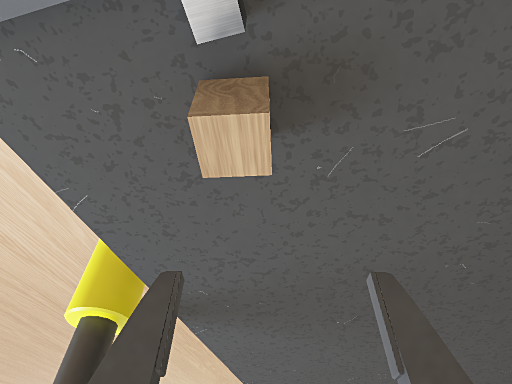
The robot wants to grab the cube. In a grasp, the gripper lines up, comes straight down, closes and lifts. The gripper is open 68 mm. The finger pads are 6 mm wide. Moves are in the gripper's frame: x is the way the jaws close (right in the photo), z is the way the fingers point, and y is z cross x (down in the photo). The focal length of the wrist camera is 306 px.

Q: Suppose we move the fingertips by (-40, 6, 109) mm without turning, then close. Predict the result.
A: A finger hits the cube on the way in.

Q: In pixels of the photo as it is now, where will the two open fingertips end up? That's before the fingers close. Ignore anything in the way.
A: (153, 126) and (259, 125)

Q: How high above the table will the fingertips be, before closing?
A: 21 mm

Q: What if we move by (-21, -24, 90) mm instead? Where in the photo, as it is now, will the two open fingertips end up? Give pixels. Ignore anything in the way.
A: (167, 96) and (296, 95)

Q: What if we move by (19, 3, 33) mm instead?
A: (238, 212) and (390, 212)
